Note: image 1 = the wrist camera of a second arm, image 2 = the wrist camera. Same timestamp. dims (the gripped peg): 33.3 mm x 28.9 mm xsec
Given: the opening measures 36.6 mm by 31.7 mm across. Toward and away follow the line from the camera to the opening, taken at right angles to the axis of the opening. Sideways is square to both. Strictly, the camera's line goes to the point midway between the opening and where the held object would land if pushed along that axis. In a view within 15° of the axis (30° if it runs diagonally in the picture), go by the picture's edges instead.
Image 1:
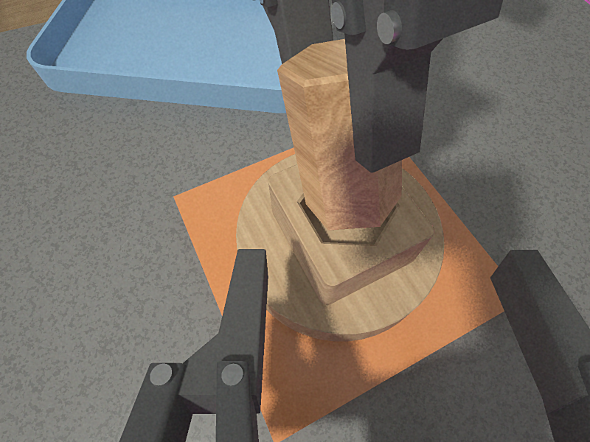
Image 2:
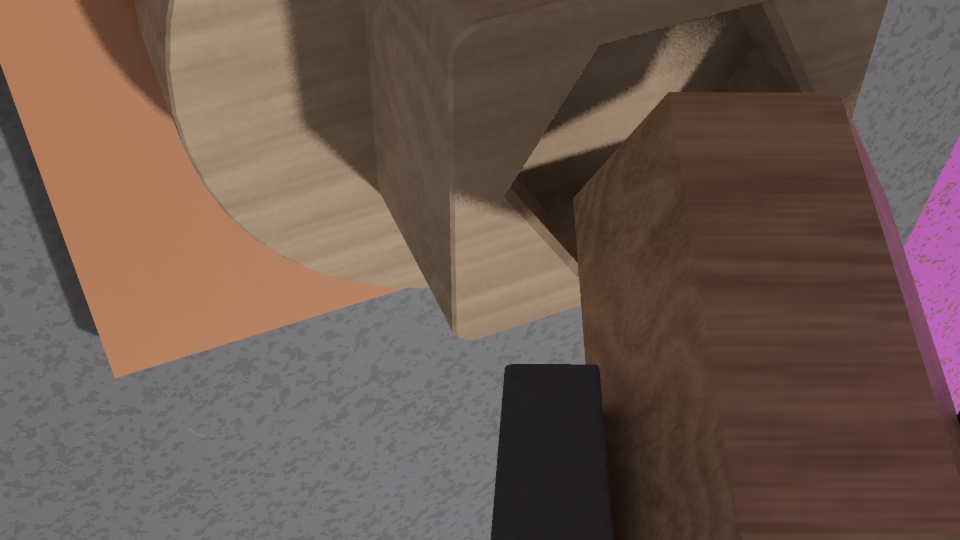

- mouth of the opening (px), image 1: (348, 203)
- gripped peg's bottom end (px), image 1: (352, 202)
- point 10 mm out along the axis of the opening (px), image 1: (351, 189)
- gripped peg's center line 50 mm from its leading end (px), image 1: (337, 57)
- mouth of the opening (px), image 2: (667, 148)
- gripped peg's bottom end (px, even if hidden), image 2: (728, 190)
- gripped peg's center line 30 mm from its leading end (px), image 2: (775, 423)
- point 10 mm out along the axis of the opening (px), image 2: (714, 208)
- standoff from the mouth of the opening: 7 mm
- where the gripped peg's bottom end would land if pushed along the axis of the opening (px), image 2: (694, 148)
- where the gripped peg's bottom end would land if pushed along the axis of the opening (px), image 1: (350, 212)
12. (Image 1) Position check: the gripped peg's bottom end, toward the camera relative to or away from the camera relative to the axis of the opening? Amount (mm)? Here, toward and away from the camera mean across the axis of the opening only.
toward, 3 mm
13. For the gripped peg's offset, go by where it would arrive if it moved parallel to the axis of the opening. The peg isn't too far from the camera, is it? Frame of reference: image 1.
No, it isn't.
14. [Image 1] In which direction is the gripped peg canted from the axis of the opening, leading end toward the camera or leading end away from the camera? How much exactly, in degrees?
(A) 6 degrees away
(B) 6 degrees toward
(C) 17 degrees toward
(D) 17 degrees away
C
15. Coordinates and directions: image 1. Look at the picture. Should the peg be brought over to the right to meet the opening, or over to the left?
left
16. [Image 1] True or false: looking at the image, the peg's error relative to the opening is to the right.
True
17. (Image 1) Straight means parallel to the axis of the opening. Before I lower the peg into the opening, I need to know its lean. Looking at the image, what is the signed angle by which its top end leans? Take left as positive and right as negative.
15°
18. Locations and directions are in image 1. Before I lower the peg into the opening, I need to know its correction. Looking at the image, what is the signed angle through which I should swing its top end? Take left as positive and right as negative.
-15°
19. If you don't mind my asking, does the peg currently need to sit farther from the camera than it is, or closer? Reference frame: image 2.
closer
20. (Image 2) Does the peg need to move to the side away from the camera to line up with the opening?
No
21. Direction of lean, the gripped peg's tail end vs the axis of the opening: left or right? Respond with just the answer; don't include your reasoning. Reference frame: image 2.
left
